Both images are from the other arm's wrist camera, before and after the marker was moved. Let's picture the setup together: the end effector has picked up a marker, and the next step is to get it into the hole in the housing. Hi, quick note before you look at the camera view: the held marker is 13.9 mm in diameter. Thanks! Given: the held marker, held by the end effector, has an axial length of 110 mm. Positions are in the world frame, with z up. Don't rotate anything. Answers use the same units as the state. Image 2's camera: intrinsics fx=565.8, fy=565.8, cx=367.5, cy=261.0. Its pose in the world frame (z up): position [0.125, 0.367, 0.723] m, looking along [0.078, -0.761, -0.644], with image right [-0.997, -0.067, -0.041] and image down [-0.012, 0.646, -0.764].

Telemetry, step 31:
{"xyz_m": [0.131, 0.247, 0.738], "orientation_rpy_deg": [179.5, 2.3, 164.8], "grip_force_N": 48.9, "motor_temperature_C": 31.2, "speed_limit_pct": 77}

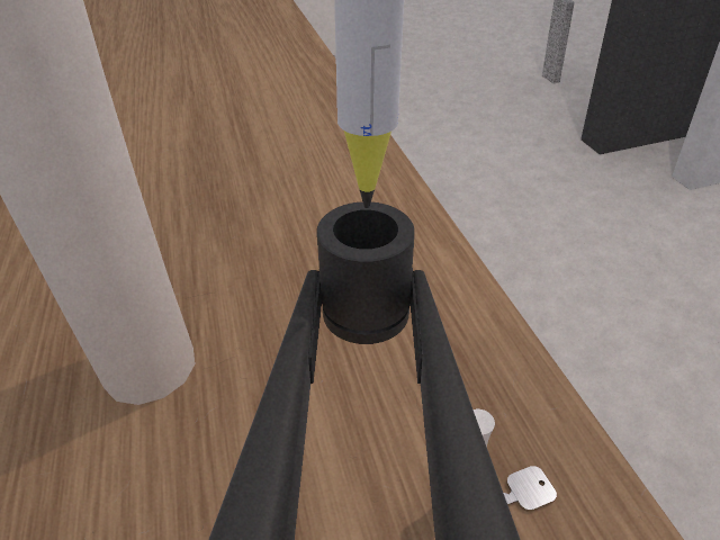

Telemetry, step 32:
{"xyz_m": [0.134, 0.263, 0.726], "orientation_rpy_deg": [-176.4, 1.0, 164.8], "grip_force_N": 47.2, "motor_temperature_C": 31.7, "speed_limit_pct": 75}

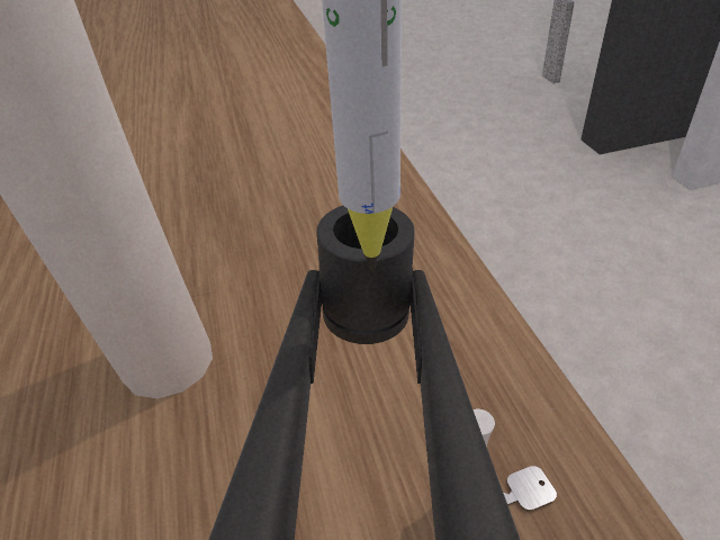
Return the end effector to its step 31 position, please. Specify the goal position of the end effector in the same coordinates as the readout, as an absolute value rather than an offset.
[0.131, 0.247, 0.738]
